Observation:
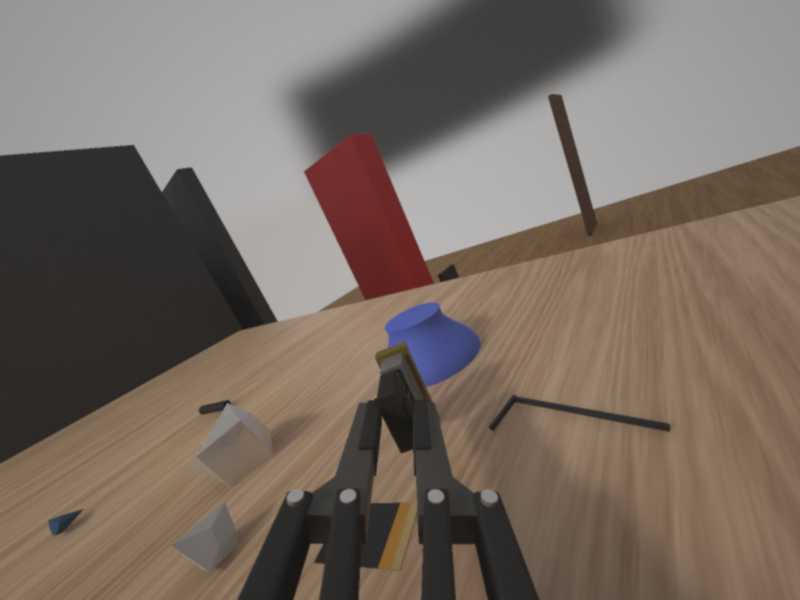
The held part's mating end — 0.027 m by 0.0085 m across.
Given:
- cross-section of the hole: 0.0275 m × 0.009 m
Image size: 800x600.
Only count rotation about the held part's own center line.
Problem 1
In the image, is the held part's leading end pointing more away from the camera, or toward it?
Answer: Away
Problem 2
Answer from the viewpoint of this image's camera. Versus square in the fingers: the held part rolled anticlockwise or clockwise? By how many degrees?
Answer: 23 deg anticlockwise
